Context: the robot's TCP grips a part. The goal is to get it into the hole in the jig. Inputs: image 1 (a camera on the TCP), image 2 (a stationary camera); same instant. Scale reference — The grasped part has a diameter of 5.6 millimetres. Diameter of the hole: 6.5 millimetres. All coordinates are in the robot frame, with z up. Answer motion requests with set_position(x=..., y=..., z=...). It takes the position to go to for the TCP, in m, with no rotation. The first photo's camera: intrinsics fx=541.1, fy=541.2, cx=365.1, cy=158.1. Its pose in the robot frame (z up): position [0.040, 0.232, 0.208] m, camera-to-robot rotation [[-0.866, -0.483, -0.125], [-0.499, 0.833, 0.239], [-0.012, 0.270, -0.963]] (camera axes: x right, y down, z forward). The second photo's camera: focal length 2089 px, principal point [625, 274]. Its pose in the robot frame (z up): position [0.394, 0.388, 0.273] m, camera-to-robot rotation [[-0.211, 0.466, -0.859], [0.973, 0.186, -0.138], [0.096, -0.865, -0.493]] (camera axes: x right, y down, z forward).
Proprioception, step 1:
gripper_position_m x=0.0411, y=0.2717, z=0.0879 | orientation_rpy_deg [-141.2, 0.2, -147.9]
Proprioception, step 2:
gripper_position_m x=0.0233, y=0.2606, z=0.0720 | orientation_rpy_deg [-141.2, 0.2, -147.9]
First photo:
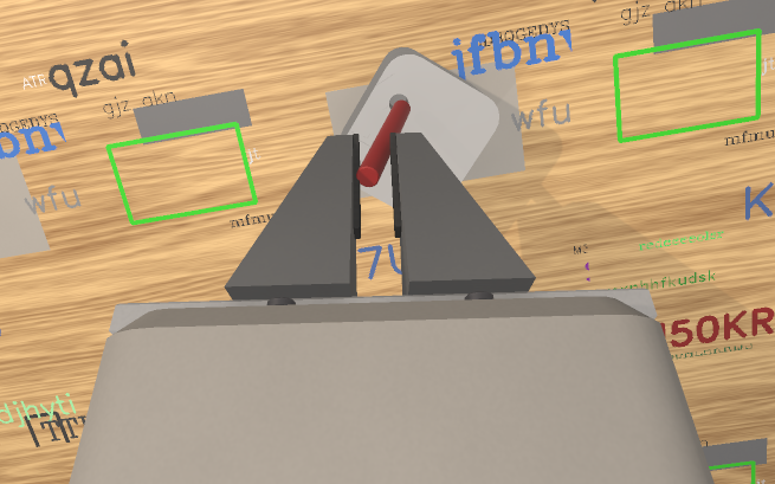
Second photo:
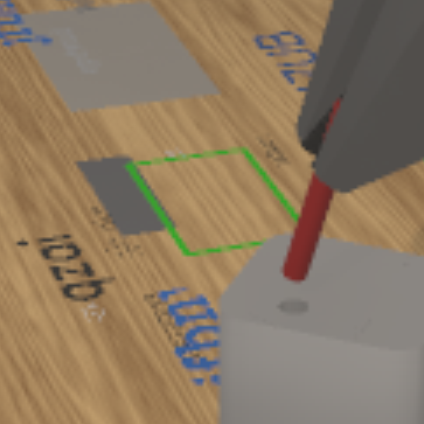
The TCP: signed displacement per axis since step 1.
x=-0.0178, y=-0.0111, z=-0.0159
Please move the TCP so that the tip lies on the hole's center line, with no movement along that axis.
set_position(x=0.0238, y=0.2609, z=0.0720)
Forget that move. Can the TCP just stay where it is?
set_position(x=0.0233, y=0.2606, z=0.0720)
